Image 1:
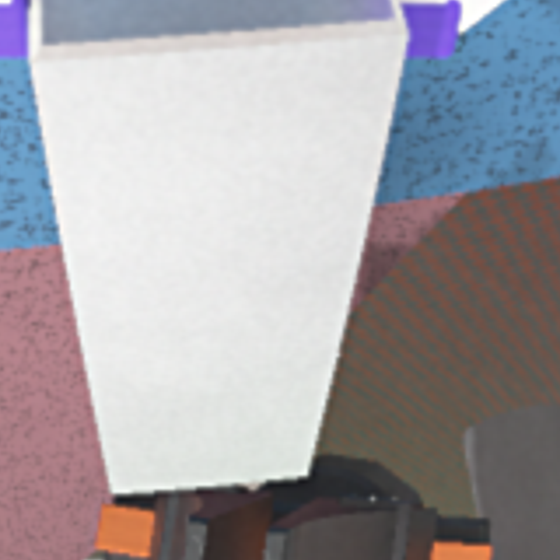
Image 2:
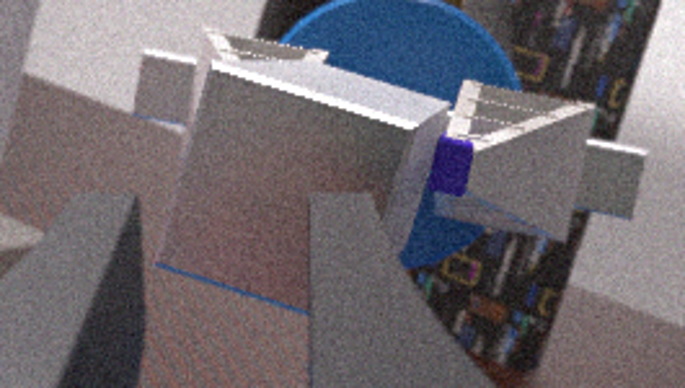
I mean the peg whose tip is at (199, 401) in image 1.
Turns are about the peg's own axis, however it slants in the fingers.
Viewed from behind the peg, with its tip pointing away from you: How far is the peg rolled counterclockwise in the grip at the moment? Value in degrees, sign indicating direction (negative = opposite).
6
